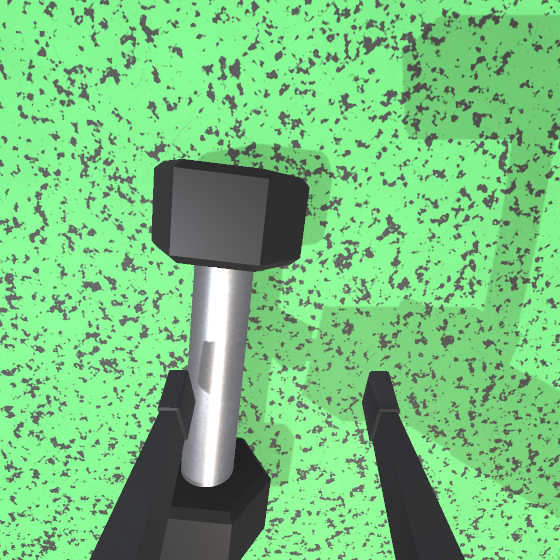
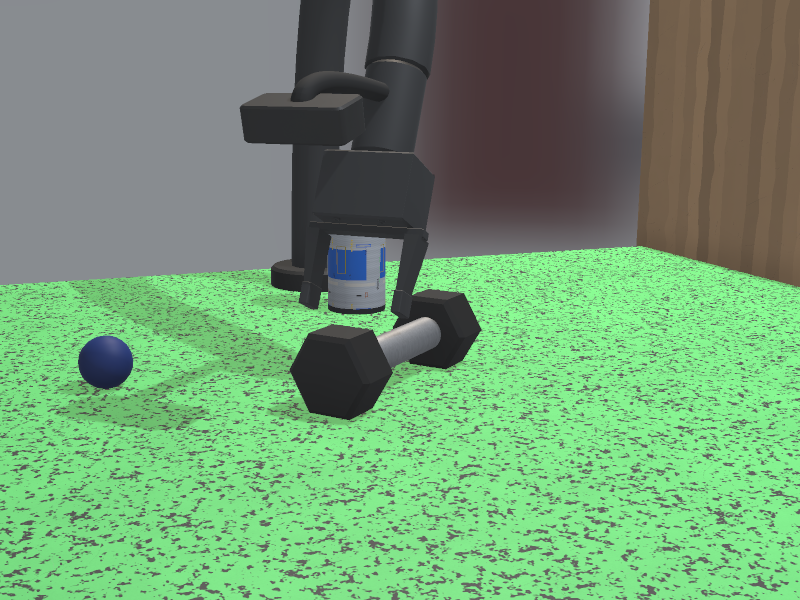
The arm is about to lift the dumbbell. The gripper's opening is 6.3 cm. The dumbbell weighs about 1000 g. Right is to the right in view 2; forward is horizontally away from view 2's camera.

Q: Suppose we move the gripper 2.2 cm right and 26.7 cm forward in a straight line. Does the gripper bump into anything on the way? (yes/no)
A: yes
